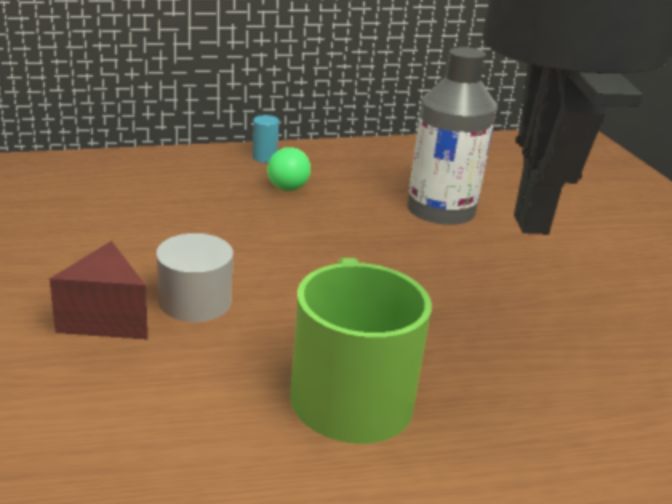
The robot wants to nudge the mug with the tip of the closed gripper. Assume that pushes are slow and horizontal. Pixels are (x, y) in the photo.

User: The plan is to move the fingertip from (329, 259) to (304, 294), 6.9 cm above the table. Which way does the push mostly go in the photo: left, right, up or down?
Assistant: down

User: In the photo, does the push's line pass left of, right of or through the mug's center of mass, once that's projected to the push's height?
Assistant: Left of it

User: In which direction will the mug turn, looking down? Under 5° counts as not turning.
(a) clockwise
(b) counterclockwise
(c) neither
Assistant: b
